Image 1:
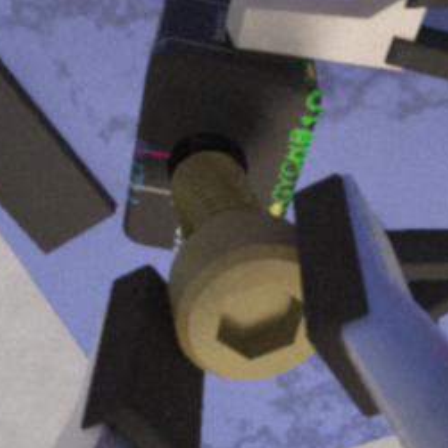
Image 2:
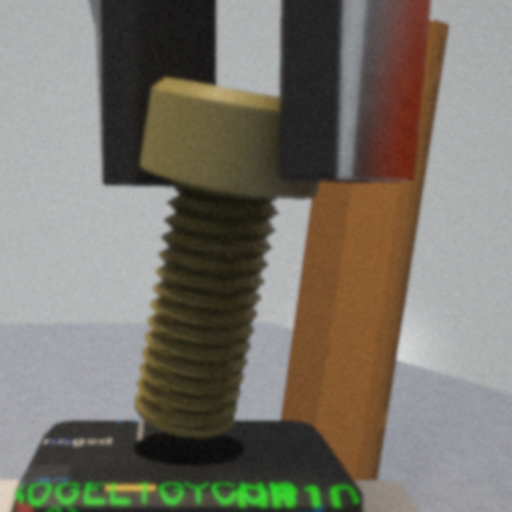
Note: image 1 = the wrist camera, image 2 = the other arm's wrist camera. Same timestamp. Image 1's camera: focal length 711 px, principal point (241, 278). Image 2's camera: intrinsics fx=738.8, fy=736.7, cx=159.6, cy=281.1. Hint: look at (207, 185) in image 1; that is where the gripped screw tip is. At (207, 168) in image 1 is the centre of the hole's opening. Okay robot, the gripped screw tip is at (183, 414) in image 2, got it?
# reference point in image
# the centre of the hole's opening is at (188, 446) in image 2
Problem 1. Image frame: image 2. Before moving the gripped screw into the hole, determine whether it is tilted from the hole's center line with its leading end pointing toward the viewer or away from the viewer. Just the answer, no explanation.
Away
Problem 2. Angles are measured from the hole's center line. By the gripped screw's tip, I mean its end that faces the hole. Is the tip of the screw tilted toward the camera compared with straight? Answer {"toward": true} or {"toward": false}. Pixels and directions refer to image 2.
{"toward": false}
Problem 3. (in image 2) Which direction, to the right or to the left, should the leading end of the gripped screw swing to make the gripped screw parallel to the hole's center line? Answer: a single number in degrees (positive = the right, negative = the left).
10
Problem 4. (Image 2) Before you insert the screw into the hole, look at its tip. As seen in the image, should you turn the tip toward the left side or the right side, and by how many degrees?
The right side, 10 degrees
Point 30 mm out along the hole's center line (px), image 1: (202, 236)
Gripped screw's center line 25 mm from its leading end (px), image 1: (225, 231)
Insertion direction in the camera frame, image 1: [0.00, -0.63, 0.77]
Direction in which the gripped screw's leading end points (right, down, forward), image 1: [-0.20, -0.52, 0.83]
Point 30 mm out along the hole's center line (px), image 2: (189, 292)
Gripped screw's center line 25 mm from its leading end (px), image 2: (206, 291)
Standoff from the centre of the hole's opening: 6 mm
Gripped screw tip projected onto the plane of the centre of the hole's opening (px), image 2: (183, 447)
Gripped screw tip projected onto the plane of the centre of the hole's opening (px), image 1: (208, 172)
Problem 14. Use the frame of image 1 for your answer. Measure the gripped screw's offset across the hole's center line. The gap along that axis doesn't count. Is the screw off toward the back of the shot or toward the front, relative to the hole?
Toward the back
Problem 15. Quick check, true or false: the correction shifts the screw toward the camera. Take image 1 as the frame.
True
